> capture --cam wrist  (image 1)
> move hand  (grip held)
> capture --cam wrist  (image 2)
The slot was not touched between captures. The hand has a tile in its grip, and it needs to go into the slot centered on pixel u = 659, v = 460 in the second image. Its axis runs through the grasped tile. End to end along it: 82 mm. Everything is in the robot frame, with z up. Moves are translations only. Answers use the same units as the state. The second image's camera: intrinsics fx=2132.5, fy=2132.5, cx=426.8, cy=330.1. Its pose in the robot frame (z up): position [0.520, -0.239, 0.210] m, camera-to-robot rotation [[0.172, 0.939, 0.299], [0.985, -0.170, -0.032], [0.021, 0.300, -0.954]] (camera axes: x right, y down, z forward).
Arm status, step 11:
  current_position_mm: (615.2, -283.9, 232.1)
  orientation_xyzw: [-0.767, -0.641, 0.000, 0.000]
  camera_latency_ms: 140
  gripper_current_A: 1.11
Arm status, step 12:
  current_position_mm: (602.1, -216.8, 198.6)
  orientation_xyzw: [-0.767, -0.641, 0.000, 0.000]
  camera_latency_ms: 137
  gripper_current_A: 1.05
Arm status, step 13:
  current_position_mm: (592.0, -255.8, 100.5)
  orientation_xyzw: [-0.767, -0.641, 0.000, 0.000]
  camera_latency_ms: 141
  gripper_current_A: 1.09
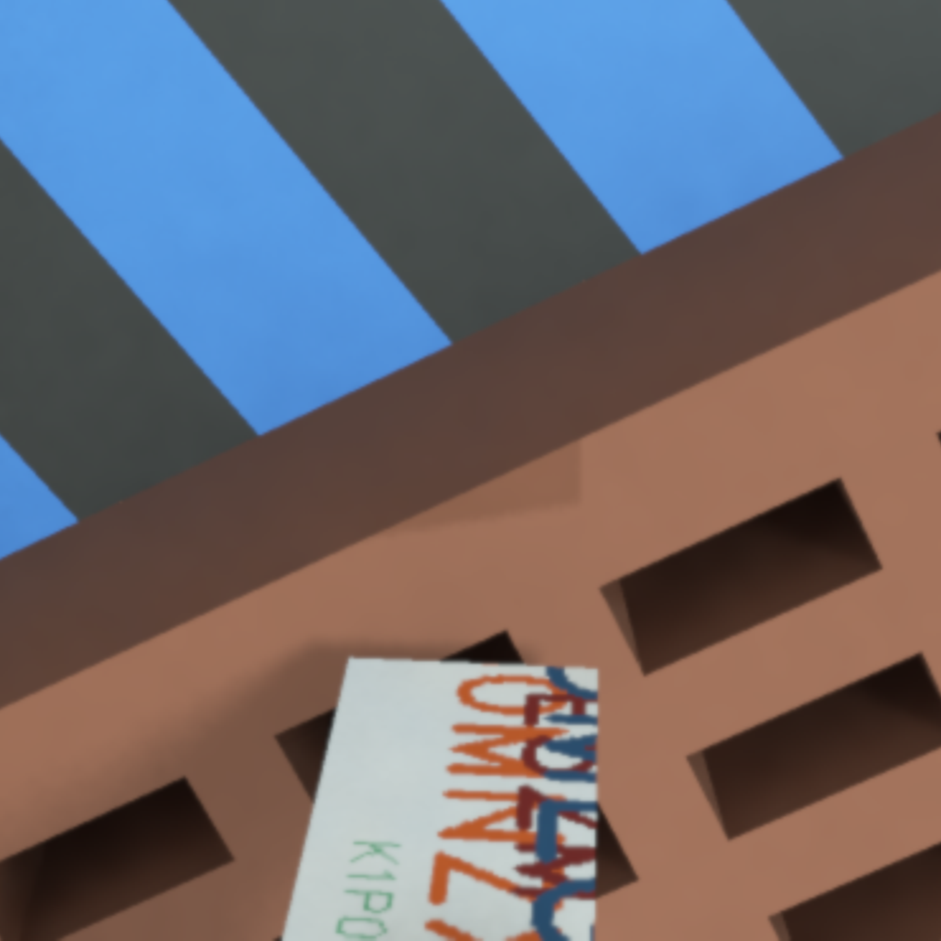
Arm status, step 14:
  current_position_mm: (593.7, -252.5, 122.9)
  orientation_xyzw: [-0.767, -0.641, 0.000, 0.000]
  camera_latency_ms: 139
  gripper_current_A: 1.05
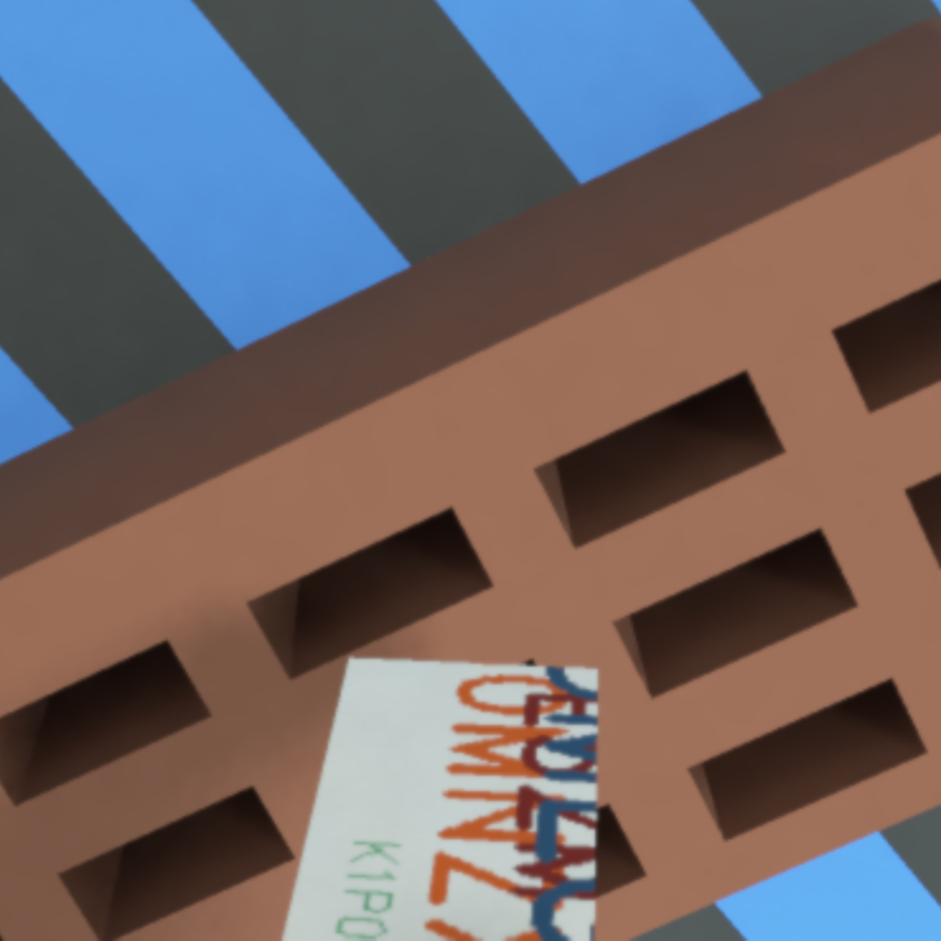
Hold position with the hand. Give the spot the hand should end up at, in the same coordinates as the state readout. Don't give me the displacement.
(593.7, -252.5, 122.9)
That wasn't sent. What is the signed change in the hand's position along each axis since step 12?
(-8.4, -35.7, -75.7)
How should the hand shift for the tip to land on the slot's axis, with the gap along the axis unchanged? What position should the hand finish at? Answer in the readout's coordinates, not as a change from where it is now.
(589.7, -234.0, 122.9)
